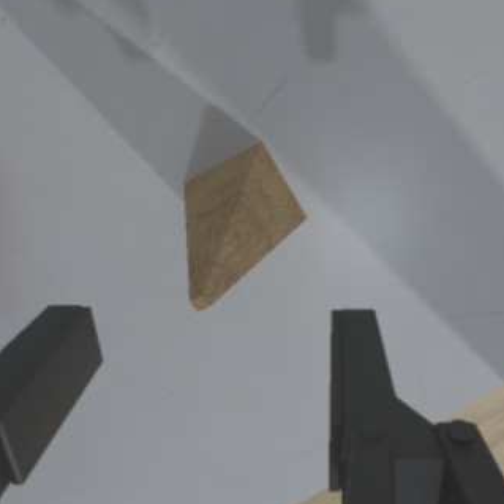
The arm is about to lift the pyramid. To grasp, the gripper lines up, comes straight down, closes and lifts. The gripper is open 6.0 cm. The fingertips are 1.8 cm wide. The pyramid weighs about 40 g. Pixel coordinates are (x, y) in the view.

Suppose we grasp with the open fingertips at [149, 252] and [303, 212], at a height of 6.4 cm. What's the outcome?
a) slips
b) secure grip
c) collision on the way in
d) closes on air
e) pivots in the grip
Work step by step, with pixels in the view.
Way in: clear.
The fingers overlap it by 2.3 cm from their tips.
Width at the pads: 1.6 cm
Once gripped, the pads press on it about 15° from head-on.
Weight: about 40 g
Center of mass: [237, 221], 0.6 cm horizontally from the middle of where it's gripped
The pads can hold that.
Answer: b
